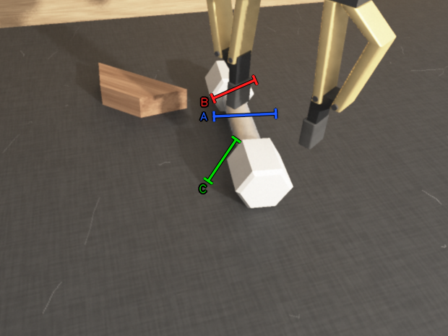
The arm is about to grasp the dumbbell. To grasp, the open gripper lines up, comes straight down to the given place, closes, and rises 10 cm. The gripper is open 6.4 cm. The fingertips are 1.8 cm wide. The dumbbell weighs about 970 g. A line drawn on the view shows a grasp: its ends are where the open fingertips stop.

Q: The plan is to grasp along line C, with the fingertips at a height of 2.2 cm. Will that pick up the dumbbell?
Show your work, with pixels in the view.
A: Open fingertips: (208, 180) and (236, 139)
Way in: a finger hits the dumbbell at (248, 130).
Answer: No.
